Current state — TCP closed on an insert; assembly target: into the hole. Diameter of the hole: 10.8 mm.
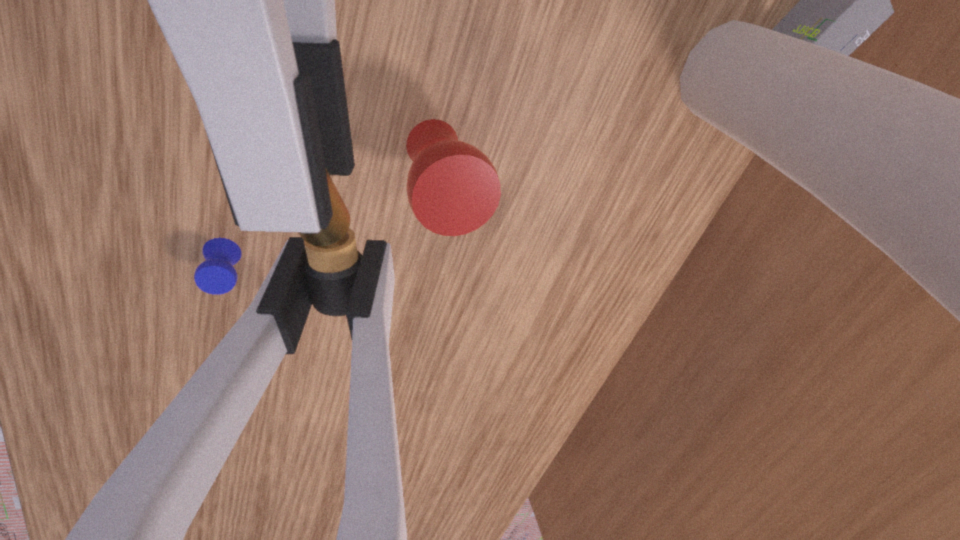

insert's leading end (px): x=330, y=231
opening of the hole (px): x=329, y=238
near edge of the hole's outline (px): x=331, y=248
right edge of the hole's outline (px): x=349, y=235
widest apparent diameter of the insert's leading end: 28 px
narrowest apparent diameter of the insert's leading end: 24 px
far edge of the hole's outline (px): x=328, y=228
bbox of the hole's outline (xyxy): [310, 227, 349, 248]
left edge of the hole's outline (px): x=310, y=240
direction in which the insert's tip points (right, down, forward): [0.00, 0.35, 0.94]
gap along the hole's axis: 4 mm
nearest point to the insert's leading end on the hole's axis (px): x=327, y=227
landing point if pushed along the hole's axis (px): x=332, y=242

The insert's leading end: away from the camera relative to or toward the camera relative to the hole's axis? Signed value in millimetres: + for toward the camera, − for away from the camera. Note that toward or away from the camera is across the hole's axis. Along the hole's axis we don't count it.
3

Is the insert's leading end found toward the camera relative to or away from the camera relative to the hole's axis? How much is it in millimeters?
toward, 3 mm

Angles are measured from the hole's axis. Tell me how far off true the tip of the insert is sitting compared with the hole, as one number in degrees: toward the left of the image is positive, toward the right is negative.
-11.1°

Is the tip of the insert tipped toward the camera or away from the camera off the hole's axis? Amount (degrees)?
away, 30.1°

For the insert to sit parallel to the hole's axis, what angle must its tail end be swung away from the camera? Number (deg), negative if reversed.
30.1
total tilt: 31.9°
